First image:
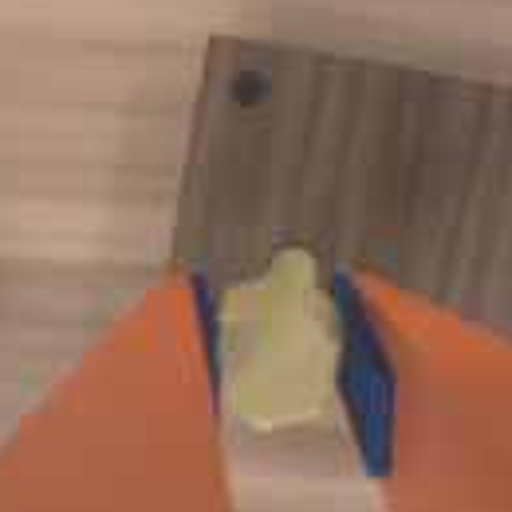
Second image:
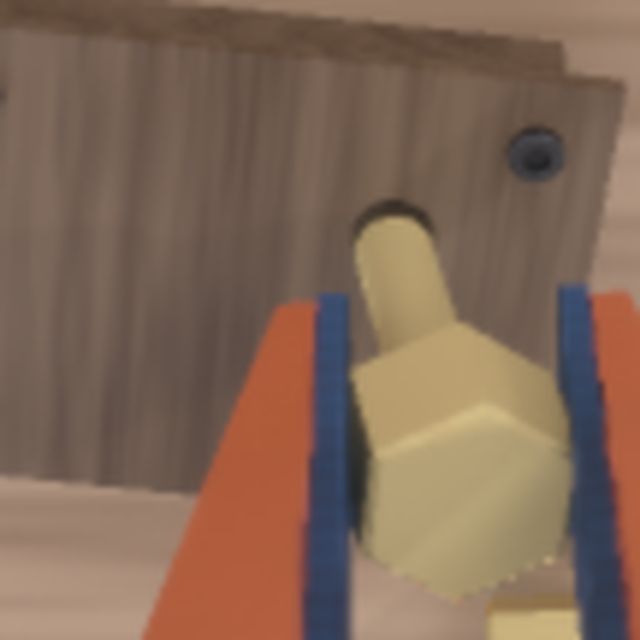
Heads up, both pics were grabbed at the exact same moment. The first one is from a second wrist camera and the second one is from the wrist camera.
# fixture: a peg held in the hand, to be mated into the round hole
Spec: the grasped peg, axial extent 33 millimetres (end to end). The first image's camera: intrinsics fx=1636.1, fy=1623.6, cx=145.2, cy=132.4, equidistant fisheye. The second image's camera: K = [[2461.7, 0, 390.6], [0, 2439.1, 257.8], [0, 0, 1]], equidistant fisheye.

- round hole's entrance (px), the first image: [291, 267]
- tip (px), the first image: [293, 269]
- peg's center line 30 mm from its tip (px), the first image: [274, 358]
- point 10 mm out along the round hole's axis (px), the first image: [299, 287]
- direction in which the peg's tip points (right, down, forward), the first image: [0.15, -0.22, 0.96]
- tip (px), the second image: [392, 250]
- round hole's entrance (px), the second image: [393, 235]
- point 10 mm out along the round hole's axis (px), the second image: [393, 314]
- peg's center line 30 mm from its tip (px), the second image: [464, 485]
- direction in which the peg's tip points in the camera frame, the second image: [-0.14, -0.48, 0.87]
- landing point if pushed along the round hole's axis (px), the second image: [392, 237]
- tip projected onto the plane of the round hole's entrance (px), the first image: [291, 265]
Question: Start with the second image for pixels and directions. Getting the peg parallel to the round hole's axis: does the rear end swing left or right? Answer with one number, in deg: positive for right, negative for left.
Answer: -8
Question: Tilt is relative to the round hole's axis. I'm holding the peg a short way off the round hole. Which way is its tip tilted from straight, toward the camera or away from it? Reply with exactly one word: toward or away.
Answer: away
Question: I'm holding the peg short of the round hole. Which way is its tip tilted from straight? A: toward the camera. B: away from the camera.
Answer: B
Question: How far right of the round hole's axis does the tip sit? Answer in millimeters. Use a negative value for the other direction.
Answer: -0.1
